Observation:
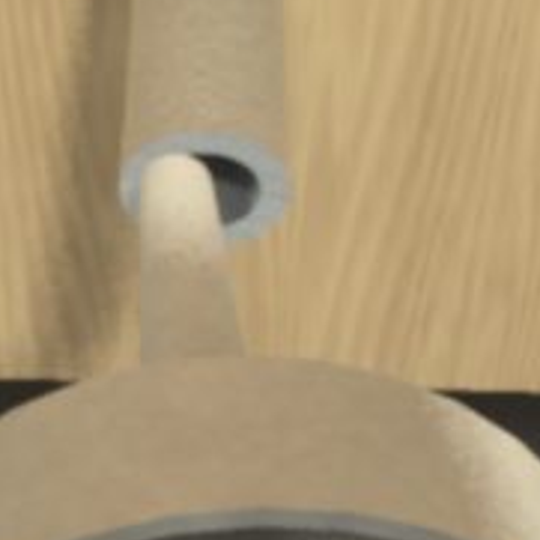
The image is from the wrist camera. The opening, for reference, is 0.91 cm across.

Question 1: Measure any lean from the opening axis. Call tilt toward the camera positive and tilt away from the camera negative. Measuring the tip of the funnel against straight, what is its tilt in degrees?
-22°
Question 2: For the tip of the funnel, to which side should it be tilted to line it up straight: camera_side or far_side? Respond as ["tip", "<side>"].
["tip", "camera_side"]
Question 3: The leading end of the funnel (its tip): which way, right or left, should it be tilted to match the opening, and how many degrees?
Right, 4°
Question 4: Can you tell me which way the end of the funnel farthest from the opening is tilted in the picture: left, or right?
Right
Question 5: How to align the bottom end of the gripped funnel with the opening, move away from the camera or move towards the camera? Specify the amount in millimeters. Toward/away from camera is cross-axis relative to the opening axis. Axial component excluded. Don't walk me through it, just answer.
5.6 mm away
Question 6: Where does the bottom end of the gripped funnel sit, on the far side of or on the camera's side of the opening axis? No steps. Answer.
camera's side
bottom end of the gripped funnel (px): (175, 188)
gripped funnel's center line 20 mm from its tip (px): (188, 323)
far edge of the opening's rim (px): (203, 227)
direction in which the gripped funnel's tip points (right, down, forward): [-0.05, -0.36, 0.93]
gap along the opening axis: 4.8 mm
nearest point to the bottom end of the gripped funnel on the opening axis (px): (204, 236)
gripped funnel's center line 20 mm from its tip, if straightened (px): (166, 406)
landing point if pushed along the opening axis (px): (177, 142)
